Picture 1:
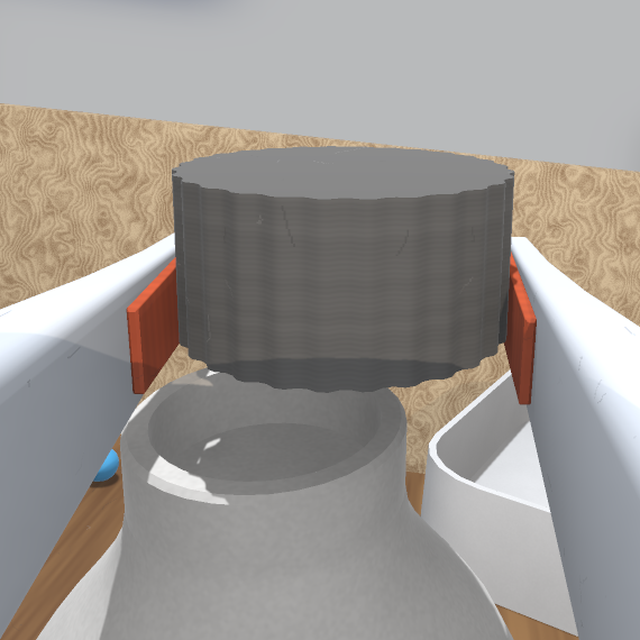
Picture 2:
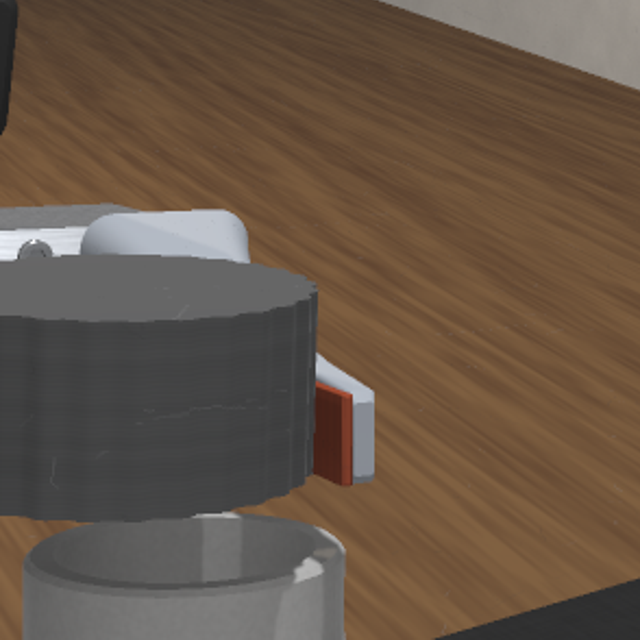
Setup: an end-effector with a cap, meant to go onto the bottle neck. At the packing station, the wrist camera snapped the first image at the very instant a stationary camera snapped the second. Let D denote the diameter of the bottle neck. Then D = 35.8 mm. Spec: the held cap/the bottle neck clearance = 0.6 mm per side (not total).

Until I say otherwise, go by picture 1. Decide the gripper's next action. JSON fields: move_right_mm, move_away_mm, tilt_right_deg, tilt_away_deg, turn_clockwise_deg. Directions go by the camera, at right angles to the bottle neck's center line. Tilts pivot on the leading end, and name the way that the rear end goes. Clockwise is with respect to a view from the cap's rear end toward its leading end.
{"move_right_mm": -10.1, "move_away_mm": -3.3, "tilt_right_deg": 0, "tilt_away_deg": -2, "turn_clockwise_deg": 0}
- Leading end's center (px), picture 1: (345, 322)
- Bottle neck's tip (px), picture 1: (267, 414)
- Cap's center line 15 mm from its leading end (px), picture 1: (346, 210)
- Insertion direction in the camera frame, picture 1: [-0.02, 0.97, 0.24]
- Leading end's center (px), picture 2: (118, 469)
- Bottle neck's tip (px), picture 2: (186, 548)
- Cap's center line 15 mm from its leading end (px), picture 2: (121, 334)
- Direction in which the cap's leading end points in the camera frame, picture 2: [-0.05, 0.99, 0.10]
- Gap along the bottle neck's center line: 11.0 mm
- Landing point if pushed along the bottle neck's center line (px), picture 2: (118, 568)
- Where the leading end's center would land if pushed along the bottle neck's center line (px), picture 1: (345, 398)
